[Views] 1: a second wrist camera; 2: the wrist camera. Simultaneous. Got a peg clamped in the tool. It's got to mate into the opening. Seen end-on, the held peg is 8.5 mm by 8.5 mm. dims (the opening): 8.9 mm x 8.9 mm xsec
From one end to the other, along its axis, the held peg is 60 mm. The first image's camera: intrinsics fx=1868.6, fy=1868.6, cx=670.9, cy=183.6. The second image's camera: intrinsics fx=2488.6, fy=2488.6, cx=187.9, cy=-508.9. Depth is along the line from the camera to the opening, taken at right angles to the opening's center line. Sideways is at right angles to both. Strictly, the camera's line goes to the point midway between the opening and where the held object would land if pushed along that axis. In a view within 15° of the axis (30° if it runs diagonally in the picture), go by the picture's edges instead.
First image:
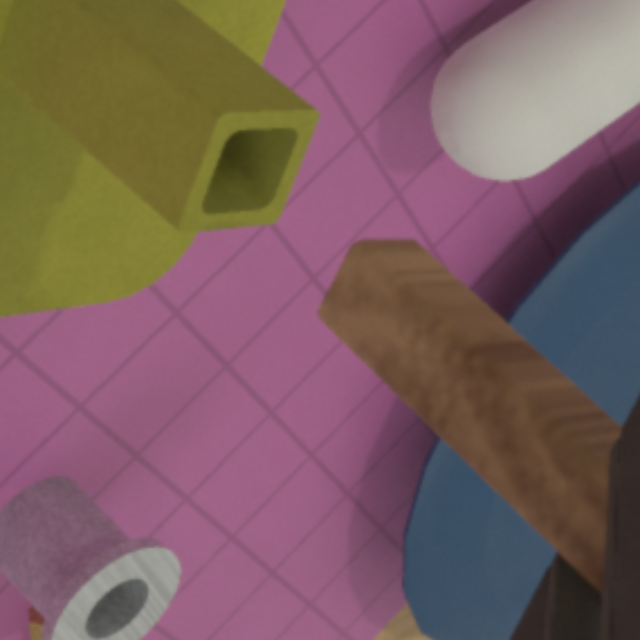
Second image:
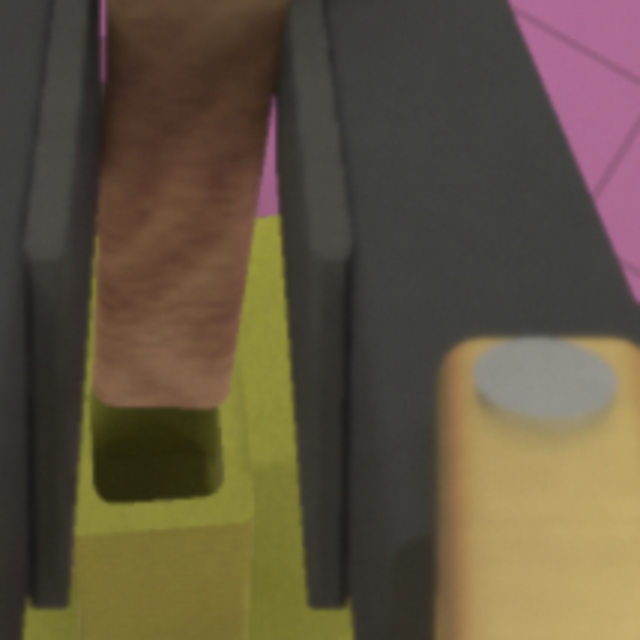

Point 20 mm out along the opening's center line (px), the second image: [152, 313]
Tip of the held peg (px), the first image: [365, 277]
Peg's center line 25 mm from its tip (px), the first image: [555, 455]
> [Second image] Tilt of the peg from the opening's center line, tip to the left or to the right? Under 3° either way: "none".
none
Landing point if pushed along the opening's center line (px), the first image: [243, 175]
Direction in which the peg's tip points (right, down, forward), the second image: [-0.04, 0.64, 0.77]
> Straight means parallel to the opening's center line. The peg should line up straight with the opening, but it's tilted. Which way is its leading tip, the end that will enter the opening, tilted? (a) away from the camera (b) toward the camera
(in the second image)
a
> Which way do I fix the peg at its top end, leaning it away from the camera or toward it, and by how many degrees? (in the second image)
Away from the camera, 2°
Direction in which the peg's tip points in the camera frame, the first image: [-0.69, -0.55, 0.47]
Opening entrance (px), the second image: [155, 435]
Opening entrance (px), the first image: [250, 170]
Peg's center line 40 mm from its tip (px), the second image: [188, 43]
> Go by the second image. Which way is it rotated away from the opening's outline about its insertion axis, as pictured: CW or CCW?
CW
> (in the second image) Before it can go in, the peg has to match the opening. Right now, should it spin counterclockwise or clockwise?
counterclockwise
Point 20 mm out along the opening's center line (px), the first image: [394, 289]
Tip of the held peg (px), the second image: [161, 340]
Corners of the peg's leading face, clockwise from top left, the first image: [352, 236], [419, 236], [378, 315], [310, 318]
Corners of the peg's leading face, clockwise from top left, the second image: [95, 273], [229, 276], [230, 410], [92, 407]
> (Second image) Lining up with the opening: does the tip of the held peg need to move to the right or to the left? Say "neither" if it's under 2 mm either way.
neither
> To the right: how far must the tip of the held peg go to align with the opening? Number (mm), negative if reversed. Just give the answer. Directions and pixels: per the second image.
-0.5
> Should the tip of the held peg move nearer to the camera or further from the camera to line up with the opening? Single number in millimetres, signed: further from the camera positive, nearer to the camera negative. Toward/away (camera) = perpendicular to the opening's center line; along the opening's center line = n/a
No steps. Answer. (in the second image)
0.5
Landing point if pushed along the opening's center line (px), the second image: [163, 442]
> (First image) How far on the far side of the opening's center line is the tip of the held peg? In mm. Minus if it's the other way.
-0.2
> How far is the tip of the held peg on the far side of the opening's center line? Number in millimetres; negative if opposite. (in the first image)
-0.2
